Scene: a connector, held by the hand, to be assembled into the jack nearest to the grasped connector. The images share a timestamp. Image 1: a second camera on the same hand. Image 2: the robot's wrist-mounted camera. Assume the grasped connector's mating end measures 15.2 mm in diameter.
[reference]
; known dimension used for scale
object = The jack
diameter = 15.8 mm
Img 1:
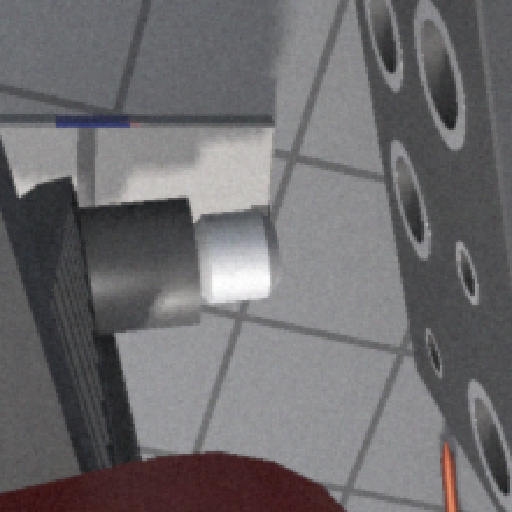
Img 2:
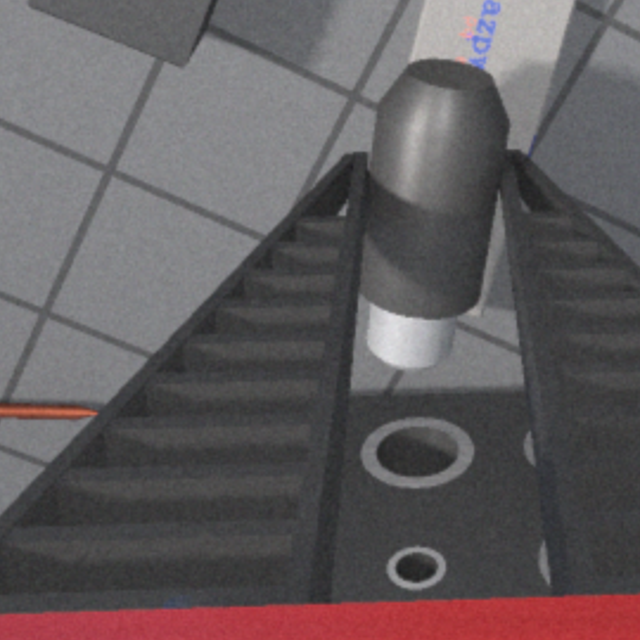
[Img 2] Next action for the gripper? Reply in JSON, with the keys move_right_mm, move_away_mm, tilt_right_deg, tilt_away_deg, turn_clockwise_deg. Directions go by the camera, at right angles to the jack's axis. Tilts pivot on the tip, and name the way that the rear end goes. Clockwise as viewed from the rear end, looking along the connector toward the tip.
{"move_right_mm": 1.3, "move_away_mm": 5.3, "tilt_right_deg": -9, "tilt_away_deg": 1, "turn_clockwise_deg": 0}

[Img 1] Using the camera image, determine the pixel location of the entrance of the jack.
[409, 199]

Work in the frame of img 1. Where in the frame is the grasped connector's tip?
[274, 251]

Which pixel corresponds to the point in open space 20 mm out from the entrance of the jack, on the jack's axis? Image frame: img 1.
[296, 227]

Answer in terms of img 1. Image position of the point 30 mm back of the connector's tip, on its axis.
[99, 270]

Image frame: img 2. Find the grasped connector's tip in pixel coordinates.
[407, 353]

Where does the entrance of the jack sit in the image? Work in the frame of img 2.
[417, 451]

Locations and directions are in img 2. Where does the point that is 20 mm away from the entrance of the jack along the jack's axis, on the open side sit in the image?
[415, 361]

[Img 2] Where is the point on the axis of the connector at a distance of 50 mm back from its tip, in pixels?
[447, 92]

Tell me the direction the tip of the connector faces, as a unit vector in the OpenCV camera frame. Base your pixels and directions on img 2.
[-0.15, 0.91, 0.38]

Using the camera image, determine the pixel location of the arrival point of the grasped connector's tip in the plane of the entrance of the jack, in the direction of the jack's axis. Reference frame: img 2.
[411, 469]

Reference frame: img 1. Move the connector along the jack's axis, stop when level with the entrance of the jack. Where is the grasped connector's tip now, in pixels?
[419, 217]

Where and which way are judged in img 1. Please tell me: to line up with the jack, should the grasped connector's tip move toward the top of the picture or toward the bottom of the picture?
Up
